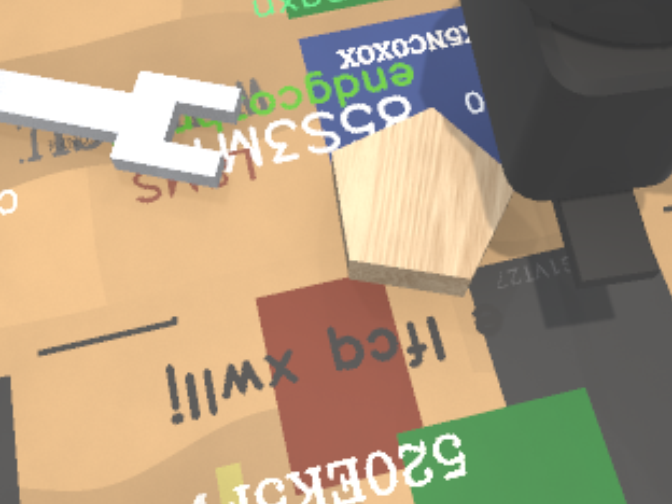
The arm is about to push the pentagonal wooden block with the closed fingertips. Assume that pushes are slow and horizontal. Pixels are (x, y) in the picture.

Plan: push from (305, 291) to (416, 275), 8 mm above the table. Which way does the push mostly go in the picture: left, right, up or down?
right

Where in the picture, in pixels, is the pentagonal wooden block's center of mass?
(418, 204)

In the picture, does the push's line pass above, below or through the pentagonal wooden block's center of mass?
Below it

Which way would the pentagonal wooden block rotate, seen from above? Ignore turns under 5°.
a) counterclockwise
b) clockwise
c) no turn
a
